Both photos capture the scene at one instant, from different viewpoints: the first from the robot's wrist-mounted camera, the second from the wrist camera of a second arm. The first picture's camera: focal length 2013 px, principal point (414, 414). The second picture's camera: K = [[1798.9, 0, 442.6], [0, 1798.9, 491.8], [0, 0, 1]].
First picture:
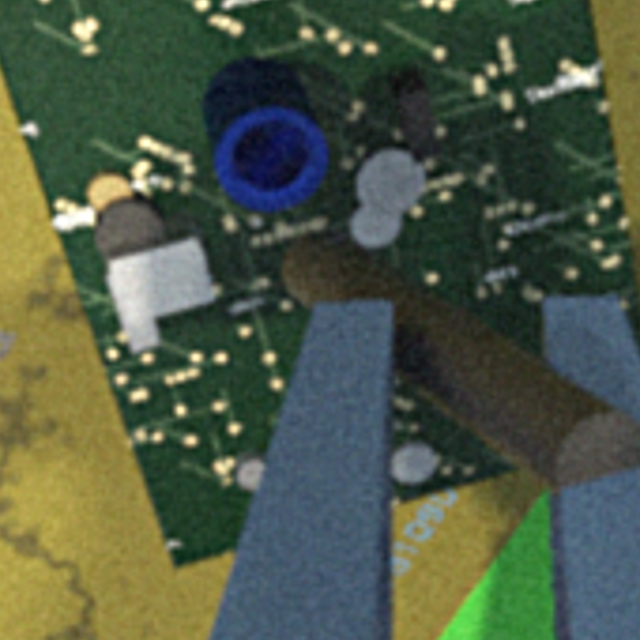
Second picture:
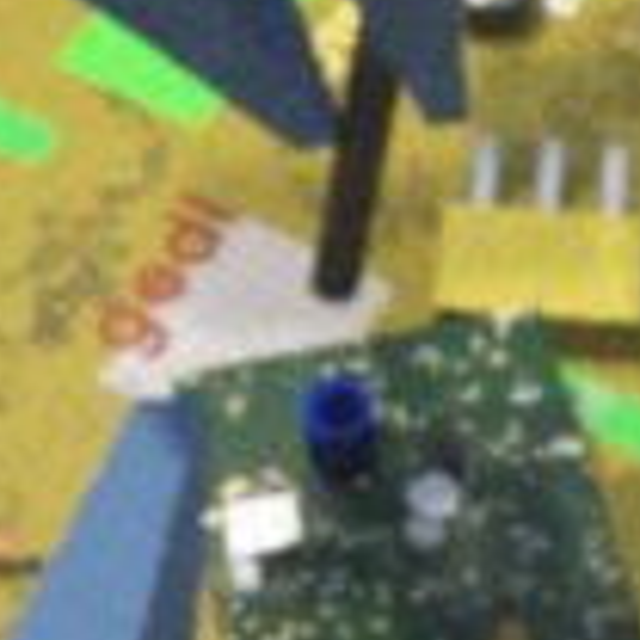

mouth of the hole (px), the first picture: (272, 160)
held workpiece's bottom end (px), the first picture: (319, 266)
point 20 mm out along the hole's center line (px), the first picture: (301, 250)
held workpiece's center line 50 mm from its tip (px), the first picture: (565, 437)
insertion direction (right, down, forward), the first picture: [-0.19, -0.53, 0.83]
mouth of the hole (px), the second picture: (338, 406)
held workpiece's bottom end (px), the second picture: (334, 287)
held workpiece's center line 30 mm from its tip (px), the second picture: (368, 110)
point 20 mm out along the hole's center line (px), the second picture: (331, 330)
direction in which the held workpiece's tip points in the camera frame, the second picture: [-0.19, 0.68, 0.71]
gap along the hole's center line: 27 mm
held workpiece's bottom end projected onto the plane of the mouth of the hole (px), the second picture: (342, 395)
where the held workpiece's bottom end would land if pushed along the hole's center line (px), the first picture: (277, 140)
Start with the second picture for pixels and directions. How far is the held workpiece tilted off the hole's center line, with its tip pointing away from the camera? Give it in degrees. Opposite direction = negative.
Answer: -12
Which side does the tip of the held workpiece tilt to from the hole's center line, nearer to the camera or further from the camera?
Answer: nearer
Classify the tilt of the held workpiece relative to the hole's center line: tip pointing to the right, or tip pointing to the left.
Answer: left
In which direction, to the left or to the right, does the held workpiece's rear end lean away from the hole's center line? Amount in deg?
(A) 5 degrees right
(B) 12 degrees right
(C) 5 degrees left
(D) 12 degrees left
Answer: B
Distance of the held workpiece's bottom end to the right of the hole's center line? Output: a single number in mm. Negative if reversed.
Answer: 1
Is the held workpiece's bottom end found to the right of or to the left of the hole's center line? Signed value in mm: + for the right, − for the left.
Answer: 1
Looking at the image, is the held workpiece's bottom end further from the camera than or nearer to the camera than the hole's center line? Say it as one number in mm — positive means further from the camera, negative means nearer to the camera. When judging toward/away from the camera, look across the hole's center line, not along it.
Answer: 2
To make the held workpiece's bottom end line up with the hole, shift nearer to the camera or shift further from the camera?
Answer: nearer
